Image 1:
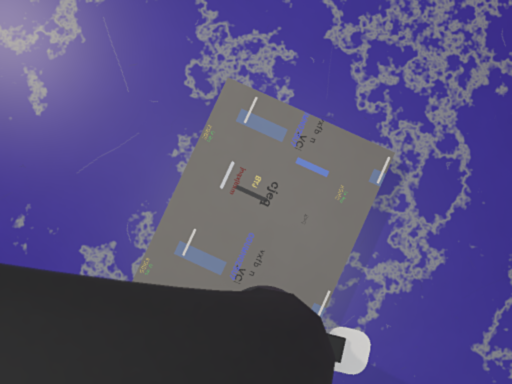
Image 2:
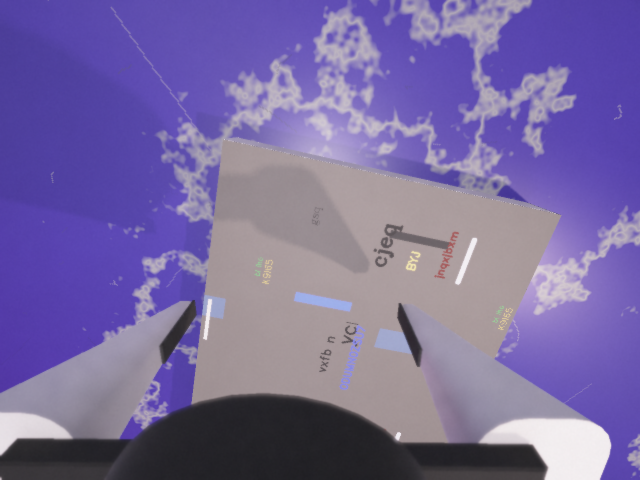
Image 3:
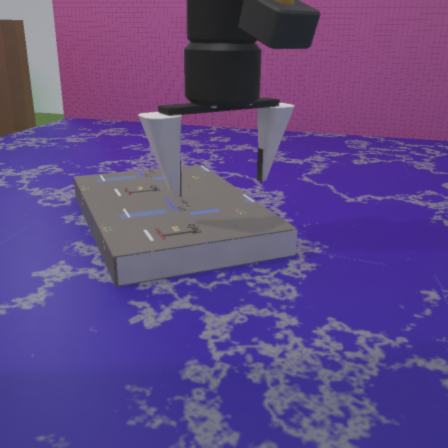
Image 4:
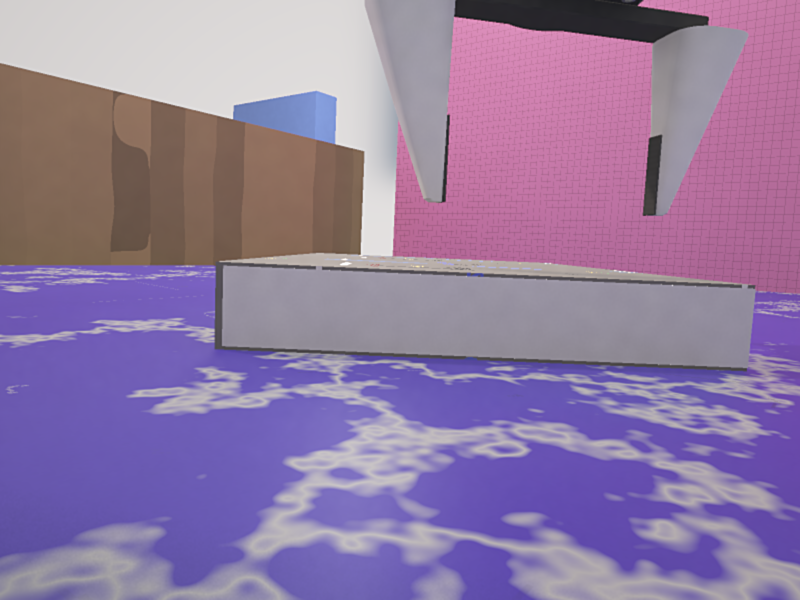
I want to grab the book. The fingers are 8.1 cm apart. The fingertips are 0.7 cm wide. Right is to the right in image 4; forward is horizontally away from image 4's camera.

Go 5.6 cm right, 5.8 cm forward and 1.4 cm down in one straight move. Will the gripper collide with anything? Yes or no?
No
